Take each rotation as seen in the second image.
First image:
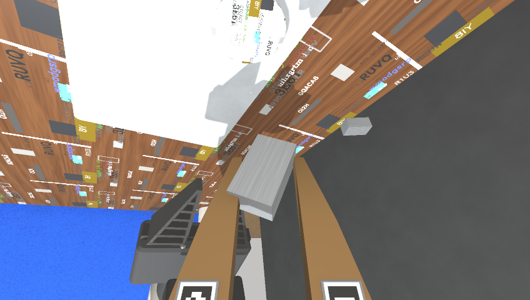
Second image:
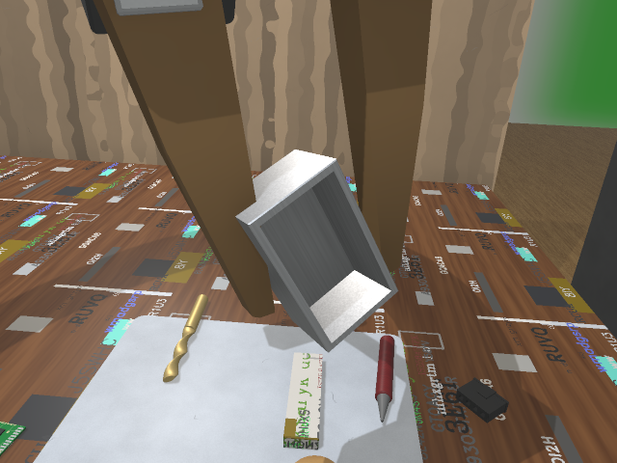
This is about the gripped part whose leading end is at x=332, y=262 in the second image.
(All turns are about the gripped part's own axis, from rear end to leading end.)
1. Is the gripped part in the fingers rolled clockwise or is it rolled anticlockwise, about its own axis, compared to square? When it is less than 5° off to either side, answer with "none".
anticlockwise
